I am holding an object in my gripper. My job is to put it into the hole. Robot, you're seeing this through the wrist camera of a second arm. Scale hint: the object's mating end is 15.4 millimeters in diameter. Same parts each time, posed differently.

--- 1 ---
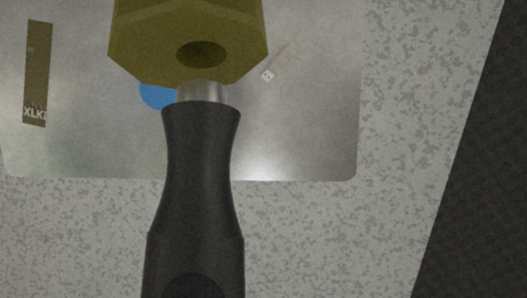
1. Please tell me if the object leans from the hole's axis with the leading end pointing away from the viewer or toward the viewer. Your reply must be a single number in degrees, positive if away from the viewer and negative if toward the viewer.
0
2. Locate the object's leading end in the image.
[201, 89]

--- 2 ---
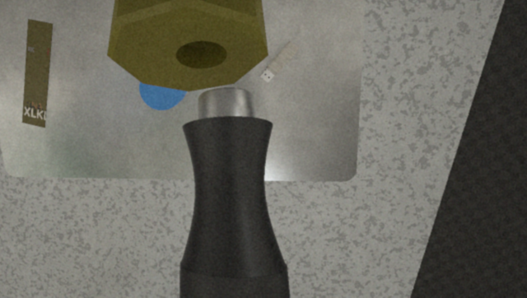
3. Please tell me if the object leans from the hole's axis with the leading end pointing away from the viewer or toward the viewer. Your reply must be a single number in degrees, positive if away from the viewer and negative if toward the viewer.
-5
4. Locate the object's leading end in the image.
[225, 96]

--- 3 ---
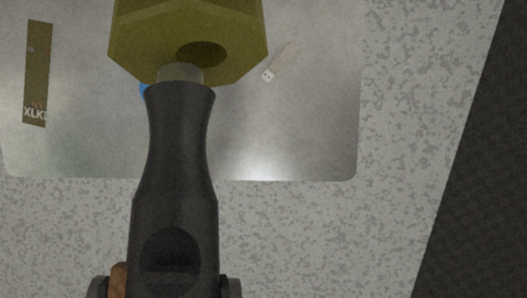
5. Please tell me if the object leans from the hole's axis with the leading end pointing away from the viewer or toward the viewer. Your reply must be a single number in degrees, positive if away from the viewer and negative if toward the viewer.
0
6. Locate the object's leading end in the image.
[180, 73]

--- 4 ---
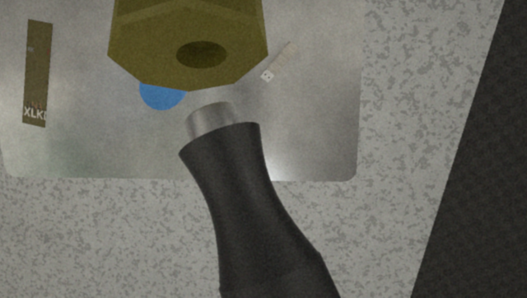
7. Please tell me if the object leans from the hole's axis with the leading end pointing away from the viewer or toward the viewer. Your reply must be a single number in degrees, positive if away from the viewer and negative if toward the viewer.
2
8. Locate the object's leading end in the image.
[209, 114]

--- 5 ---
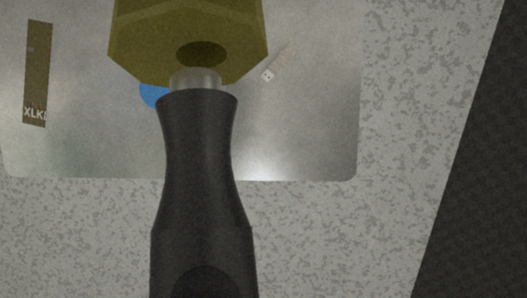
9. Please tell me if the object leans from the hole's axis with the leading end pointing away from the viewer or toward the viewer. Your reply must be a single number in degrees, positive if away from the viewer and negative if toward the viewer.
0
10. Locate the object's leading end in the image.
[195, 79]

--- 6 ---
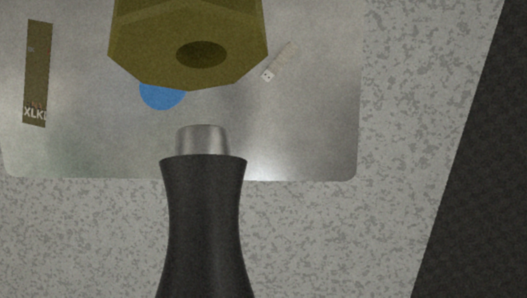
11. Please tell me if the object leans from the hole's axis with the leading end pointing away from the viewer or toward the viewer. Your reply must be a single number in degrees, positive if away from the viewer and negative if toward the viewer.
0
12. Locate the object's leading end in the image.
[202, 132]

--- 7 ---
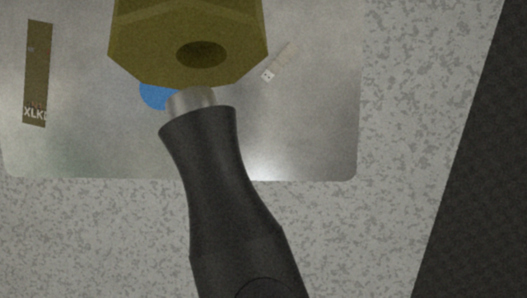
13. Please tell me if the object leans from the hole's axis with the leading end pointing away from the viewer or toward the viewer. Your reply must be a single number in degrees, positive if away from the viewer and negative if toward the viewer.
0
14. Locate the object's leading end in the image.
[189, 97]

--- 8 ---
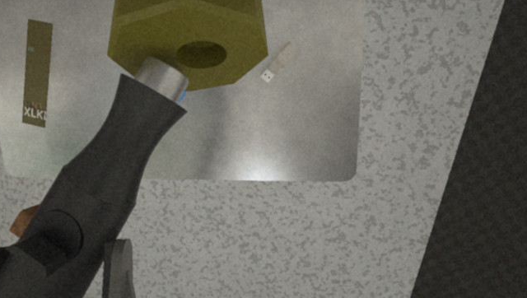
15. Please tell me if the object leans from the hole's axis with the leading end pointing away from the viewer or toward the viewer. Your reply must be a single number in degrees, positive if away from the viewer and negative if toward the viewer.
-17
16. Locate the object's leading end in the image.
[168, 69]
